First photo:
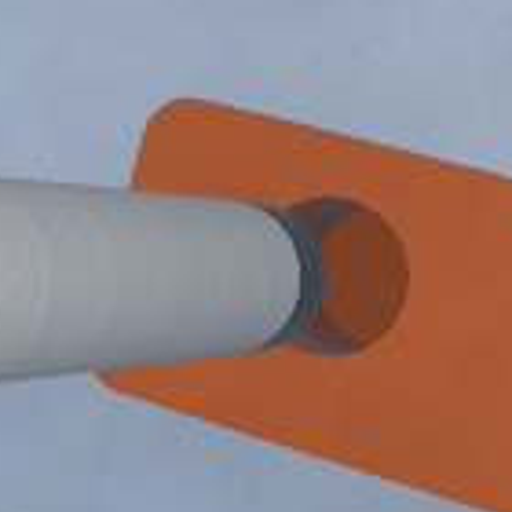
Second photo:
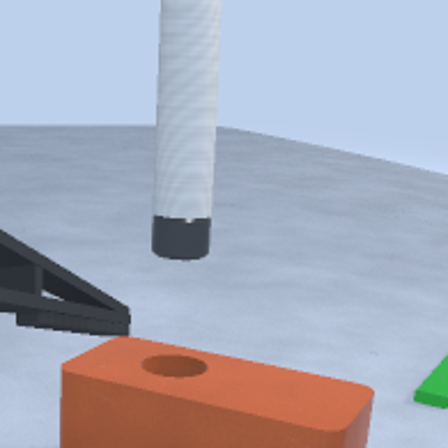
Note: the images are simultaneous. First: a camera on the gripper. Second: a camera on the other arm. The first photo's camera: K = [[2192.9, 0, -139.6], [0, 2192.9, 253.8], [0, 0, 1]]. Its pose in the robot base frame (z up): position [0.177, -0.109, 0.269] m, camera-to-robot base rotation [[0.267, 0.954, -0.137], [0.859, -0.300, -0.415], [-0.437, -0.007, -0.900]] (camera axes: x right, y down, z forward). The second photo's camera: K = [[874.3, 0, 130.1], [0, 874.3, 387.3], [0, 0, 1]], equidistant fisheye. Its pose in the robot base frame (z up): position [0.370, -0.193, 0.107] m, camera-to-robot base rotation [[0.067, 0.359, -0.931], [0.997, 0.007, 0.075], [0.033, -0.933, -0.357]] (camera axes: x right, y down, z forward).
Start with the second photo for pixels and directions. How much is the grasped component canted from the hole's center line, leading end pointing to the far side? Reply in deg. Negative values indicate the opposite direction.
0

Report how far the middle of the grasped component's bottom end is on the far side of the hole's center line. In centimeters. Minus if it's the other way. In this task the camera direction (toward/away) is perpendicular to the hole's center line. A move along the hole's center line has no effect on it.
0.0
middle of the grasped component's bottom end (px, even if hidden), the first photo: [254, 277]
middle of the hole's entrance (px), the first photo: [328, 276]
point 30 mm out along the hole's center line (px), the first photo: [251, 277]
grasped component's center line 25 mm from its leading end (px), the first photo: [174, 278]
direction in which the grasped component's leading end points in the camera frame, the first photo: [0.44, 0.01, 0.90]
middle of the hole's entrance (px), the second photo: [174, 365]
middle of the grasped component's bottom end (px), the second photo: [180, 254]
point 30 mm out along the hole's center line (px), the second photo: [180, 250]
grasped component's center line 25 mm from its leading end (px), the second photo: [184, 154]
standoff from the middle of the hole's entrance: 2.9 cm
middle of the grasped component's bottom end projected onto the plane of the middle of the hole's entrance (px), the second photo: [174, 365]
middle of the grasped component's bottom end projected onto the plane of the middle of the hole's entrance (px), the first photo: [328, 276]
